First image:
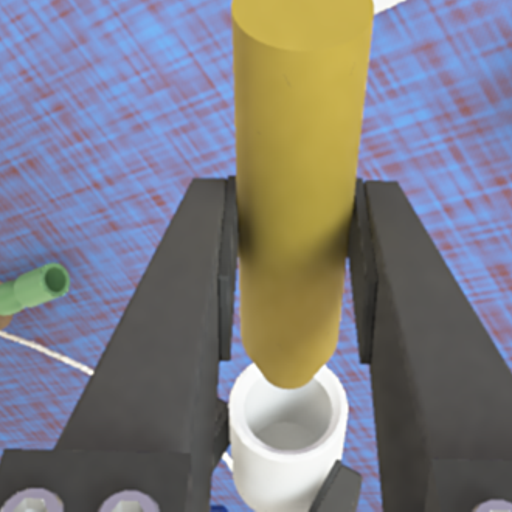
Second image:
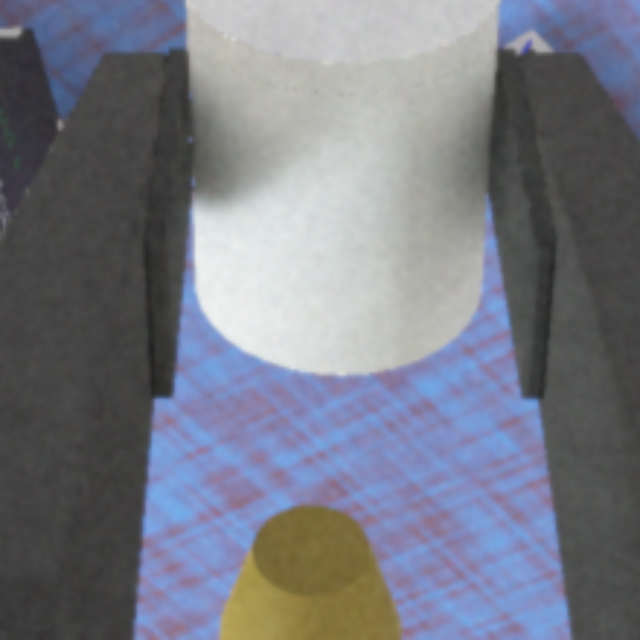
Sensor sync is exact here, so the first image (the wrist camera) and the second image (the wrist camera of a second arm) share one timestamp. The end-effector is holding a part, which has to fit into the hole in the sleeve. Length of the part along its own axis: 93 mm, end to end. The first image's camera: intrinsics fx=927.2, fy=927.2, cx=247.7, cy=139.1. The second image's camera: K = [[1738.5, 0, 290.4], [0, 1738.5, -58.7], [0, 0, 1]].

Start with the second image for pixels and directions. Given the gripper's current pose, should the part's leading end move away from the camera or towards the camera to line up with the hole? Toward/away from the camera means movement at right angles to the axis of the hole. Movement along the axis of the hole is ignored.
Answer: away

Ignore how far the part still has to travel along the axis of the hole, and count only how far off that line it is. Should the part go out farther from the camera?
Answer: Yes

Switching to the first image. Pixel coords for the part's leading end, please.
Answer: [288, 363]

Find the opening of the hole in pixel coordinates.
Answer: [288, 404]

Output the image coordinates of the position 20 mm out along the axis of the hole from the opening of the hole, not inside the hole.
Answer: [290, 359]

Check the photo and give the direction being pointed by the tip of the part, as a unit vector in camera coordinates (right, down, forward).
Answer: [0.01, 0.70, 0.72]

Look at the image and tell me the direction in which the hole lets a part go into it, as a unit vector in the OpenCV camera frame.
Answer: [0.01, 0.69, 0.72]

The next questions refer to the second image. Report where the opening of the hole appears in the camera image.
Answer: [338, 279]

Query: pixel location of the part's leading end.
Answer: [311, 549]

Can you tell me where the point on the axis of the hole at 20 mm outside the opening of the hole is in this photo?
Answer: [336, 433]

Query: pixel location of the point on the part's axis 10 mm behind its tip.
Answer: [310, 617]

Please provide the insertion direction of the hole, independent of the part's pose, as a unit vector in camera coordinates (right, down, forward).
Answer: [0.00, -0.88, -0.47]

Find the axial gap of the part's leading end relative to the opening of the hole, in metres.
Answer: 0.030 m

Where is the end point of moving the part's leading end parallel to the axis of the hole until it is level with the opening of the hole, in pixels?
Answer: [312, 321]

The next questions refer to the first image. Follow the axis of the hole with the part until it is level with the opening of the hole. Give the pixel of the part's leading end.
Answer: [285, 430]
